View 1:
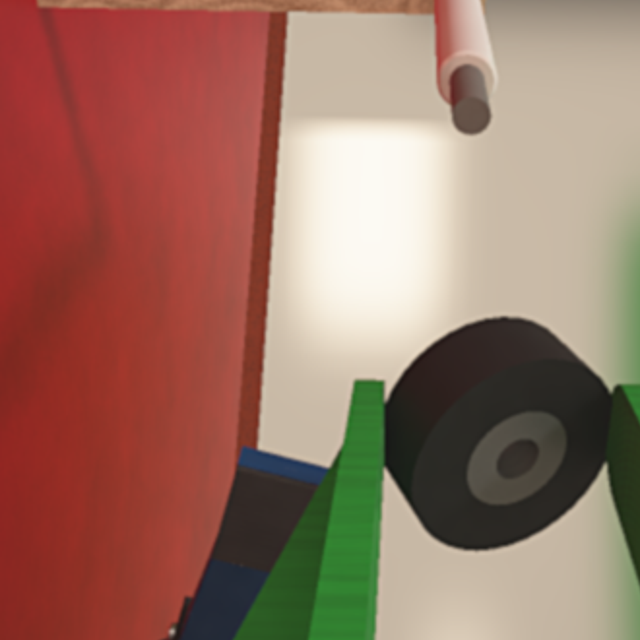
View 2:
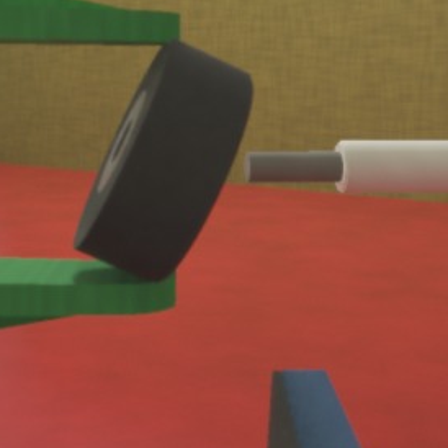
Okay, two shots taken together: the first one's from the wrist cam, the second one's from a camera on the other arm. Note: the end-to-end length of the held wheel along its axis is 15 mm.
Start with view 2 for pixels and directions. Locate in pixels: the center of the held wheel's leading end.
[202, 178]
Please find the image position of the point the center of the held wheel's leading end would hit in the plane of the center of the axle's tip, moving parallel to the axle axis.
[298, 177]
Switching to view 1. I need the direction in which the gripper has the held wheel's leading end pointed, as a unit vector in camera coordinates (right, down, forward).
[-0.40, -0.45, 0.80]
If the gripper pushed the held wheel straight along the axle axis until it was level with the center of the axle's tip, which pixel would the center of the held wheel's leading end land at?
[472, 360]
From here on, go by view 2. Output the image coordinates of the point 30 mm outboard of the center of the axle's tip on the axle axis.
[111, 167]
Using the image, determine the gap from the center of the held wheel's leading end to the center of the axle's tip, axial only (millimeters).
16.5 mm
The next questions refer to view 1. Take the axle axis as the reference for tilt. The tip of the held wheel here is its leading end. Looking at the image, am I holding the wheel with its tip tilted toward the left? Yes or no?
Yes
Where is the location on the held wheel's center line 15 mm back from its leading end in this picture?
[517, 458]
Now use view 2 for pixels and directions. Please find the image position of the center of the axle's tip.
[247, 167]
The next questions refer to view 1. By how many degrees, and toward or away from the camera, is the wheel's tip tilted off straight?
4 degrees, toward the camera.
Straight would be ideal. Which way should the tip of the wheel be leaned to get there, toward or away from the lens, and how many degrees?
Away from the lens, 4°
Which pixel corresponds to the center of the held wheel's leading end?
[476, 409]
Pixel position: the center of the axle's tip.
[471, 116]
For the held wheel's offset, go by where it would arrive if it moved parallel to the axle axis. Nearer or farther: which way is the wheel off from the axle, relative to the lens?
Farther
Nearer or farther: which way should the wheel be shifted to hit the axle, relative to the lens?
Nearer
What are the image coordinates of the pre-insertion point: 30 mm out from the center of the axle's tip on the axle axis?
[479, 182]
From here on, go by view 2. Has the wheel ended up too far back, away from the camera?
No
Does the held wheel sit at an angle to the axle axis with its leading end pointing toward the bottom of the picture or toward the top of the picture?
down
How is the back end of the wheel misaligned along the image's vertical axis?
Tilted up
